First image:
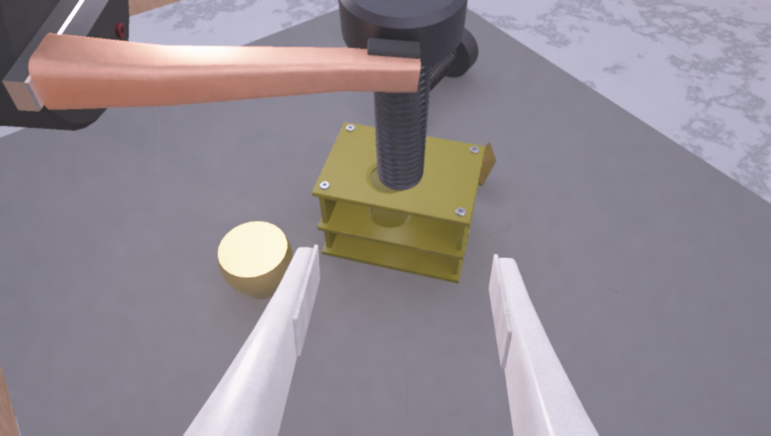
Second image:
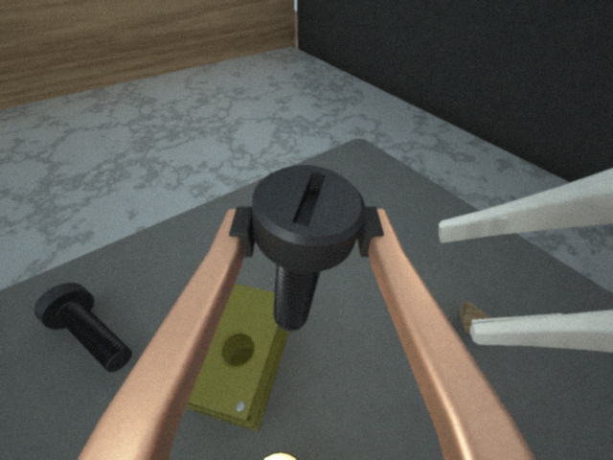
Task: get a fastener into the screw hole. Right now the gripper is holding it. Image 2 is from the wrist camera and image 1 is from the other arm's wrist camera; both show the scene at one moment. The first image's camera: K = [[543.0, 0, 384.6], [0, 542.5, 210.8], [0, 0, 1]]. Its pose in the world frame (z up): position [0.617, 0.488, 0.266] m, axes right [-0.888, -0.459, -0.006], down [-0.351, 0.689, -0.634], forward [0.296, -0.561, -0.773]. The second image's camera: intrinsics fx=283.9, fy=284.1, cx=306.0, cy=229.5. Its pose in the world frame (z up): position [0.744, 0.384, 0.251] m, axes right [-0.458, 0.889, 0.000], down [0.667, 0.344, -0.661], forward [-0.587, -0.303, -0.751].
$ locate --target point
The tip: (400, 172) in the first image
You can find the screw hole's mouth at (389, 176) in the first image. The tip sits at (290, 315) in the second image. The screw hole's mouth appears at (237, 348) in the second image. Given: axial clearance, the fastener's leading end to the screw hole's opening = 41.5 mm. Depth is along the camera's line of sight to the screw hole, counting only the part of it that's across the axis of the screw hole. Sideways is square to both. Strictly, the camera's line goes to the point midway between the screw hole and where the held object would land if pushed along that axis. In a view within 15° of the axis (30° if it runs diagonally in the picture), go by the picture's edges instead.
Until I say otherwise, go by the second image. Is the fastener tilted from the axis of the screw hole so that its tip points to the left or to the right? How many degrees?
left, 6°

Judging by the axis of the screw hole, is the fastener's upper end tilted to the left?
no

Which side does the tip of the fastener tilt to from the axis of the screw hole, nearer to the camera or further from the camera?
further
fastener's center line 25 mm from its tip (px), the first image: (400, 134)
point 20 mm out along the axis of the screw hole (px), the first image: (389, 148)
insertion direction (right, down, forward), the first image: [0.01, 0.63, 0.77]
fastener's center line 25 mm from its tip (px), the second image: (294, 294)
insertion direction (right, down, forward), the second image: [0.00, 0.66, 0.75]
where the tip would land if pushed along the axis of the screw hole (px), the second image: (293, 341)
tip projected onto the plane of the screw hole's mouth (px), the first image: (399, 231)

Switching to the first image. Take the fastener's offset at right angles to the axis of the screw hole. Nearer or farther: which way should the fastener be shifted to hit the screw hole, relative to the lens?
Farther

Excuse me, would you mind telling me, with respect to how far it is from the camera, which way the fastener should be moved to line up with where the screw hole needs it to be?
Farther from the camera

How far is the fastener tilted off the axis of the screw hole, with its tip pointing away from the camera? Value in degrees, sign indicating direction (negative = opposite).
7

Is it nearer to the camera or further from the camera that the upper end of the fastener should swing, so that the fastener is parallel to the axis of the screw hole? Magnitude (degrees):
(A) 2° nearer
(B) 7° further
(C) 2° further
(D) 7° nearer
B
